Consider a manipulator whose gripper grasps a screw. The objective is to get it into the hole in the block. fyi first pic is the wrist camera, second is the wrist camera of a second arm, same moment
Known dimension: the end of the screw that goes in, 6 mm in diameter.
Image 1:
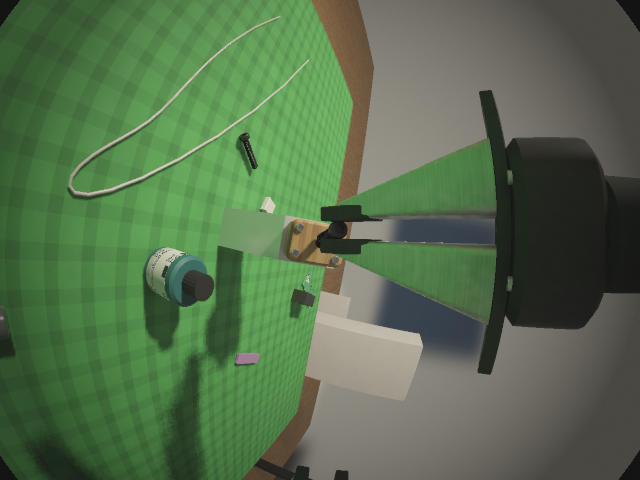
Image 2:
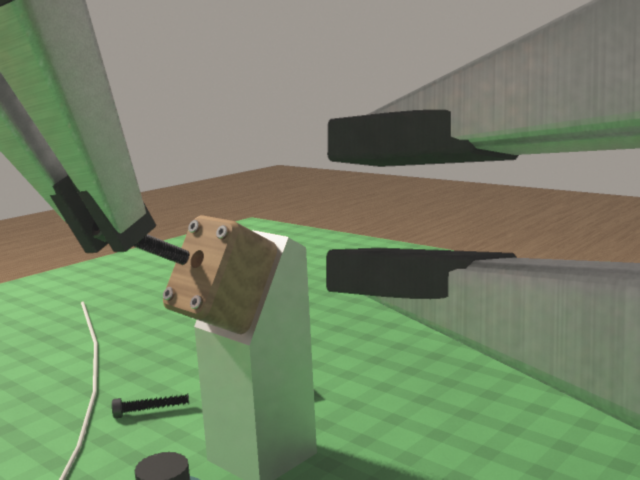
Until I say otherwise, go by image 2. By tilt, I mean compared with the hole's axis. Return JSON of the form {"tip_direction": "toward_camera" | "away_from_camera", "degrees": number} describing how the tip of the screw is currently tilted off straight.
{"tip_direction": "toward_camera", "degrees": 7}
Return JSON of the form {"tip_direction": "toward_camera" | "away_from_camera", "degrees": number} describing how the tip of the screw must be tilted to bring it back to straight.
{"tip_direction": "away_from_camera", "degrees": 7}
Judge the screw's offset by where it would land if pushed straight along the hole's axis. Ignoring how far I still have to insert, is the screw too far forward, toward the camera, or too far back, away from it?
It's too far back.
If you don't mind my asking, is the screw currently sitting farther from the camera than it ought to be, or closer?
farther
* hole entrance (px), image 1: [320, 243]
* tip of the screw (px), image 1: [321, 237]
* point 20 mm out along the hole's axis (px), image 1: [329, 244]
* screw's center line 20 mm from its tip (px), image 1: [330, 233]
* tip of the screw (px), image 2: [185, 257]
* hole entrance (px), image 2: [197, 259]
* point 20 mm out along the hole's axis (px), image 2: [155, 240]
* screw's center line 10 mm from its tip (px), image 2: [162, 249]
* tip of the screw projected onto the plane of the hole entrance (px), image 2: [190, 260]
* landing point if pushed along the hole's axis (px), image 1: [320, 237]
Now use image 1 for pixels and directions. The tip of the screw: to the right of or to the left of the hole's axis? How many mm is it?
0 mm
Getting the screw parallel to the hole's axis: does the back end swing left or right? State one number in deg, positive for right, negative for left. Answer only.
0
